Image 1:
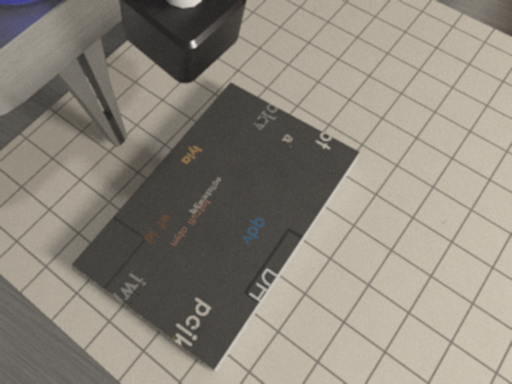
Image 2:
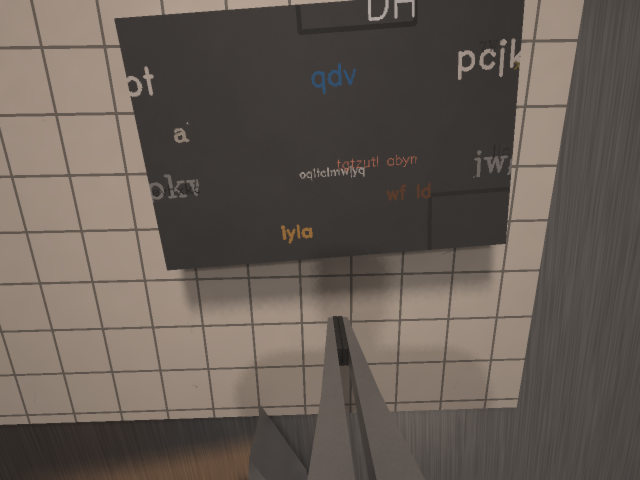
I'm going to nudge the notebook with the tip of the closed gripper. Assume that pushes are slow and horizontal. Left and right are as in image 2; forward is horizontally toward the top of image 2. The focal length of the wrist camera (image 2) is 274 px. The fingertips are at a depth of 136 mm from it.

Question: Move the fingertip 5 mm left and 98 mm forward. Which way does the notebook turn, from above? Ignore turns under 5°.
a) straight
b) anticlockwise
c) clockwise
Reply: a
